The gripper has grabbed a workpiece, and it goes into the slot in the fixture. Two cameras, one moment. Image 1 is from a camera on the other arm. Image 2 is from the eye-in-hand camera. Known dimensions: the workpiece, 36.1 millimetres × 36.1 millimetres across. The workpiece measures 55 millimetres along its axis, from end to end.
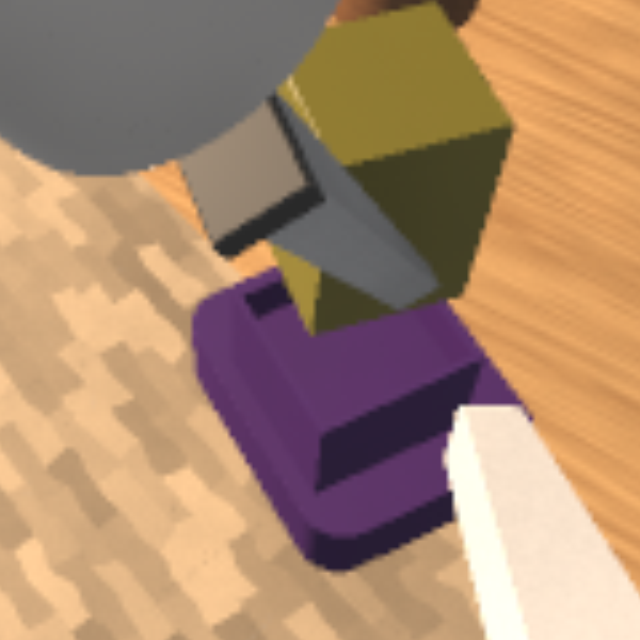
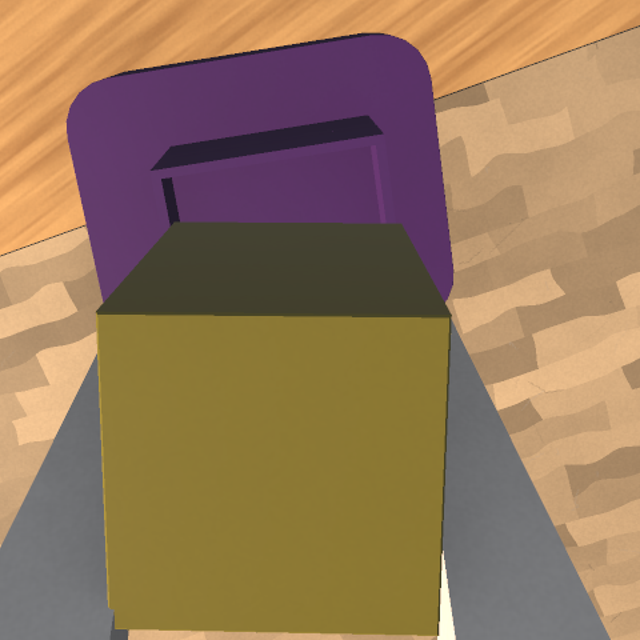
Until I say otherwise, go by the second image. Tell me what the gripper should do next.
Swing the workpiece's rear end 3 deg away from the camera, pivoting on its tip. Twist it 9 deg counterclockwise, as seen from its rear end. Shift the workpiece 2 mm toward the camera. Then slide it straight in.
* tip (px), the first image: (356, 254)
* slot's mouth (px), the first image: (355, 324)
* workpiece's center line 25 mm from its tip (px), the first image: (369, 182)
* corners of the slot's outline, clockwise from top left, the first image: (242, 296), (383, 233), (473, 354), (324, 424)
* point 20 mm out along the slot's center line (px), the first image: (361, 280)
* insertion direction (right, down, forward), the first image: [0.08, 0.53, 0.84]
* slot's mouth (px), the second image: (284, 265)
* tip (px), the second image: (287, 331)
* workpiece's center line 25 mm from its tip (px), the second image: (282, 383)
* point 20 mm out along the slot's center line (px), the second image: (285, 295)
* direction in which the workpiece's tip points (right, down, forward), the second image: [0.03, -0.20, 0.98]
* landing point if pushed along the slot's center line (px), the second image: (286, 277)
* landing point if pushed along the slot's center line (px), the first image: (346, 328)

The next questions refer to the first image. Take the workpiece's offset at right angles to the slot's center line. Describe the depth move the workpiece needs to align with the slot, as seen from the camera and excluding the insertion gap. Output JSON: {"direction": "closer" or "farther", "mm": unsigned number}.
{"direction": "farther", "mm": 1}

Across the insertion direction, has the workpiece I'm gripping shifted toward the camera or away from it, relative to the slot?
It has shifted toward the camera.
